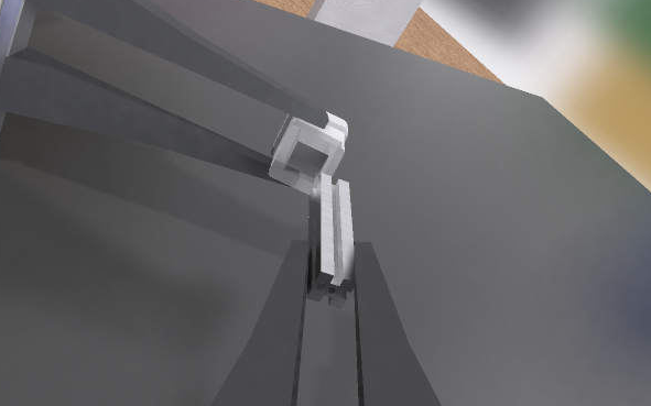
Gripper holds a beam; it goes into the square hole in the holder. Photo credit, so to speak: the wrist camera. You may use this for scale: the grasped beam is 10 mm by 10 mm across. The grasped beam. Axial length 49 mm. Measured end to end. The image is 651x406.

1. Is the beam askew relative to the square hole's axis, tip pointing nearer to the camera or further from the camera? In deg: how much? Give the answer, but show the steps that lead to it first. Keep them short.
Tip at [329, 189]
30 mm back along its center line: [330, 245]
If it were straight, that would be at [327, 227]
The difference has a component of 18.7 px further from the camera
At about 3.16 px/mm, that's 18.7 / 3.16 = 5.9 mm
Its tail end leans asin(5.9 / 30) = 11° that way, so its tip points nearer to the camera
So: Nearer, 11°

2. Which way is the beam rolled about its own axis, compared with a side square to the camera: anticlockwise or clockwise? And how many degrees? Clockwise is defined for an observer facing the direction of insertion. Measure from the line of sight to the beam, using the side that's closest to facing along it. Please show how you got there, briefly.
Across its tip, its midline runs from [315, 184] to [342, 194]
Square to the camera, that would run from [313, 189] to [344, 189]
So it's rolled about 24° clockwise
So: Clockwise, 24°

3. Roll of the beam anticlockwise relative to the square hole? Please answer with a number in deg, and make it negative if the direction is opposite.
3

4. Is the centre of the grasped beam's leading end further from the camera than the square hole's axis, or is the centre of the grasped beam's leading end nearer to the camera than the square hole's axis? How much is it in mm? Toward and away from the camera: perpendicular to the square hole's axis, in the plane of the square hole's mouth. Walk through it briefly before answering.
Tip at [329, 189], square hole at [306, 162]
Gap along the axis ≈ 12.1 mm
Pushed straight in, it lands at [329, 177]
Its miss has a component of 11.8 px further from the camera
Scale that way ≈ 2.72 px/mm
Offset = 11.8 / 2.72 = 4.3 mm
So: Further, 4.3 mm

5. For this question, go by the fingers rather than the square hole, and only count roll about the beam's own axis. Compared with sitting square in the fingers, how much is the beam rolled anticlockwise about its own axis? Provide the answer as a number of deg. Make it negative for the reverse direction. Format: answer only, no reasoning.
-22
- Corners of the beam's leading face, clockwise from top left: [320, 172], [349, 182], [336, 205], [309, 196]
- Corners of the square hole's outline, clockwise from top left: [298, 140], [329, 155], [314, 184], [283, 170]
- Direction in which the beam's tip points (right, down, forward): [0.00, -0.54, 0.84]
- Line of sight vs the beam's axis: 32°
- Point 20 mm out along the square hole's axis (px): [303, 182]
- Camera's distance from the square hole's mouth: 21.1 cm
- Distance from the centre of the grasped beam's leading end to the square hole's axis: 9.6 mm
